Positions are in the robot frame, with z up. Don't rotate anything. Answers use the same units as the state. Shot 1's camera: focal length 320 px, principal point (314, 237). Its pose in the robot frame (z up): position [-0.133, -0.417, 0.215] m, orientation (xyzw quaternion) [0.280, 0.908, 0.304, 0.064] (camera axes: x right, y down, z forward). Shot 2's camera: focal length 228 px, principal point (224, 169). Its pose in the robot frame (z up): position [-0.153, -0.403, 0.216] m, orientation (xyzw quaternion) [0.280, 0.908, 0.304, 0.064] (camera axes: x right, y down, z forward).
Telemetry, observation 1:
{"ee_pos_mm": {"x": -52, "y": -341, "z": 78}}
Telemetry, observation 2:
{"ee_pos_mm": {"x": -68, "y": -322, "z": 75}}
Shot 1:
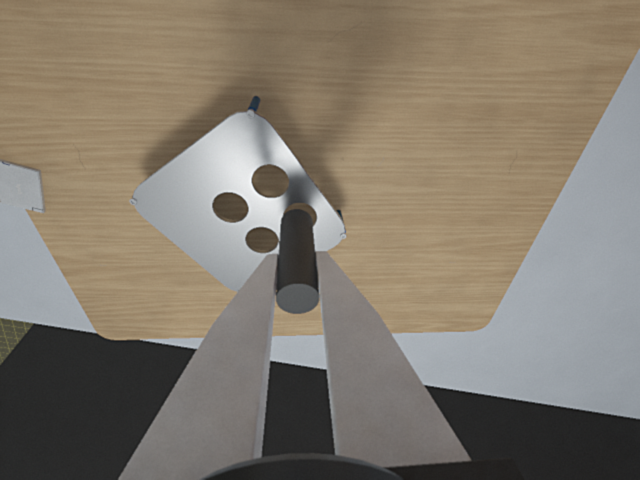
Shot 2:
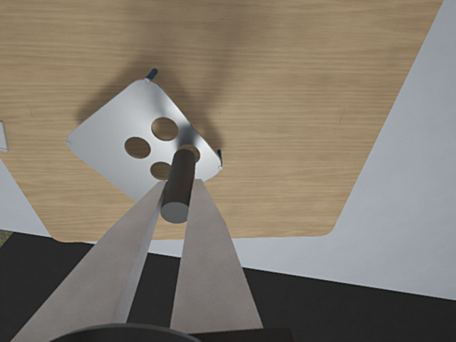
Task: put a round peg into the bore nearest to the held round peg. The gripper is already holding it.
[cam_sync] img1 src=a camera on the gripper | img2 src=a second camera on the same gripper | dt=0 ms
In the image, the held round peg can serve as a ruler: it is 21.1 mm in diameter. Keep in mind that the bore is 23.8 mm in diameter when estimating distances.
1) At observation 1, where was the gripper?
{"x": -52, "y": -341, "z": 78}
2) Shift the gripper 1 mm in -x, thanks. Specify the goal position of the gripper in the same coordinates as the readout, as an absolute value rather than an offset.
{"x": -69, "y": -322, "z": 75}
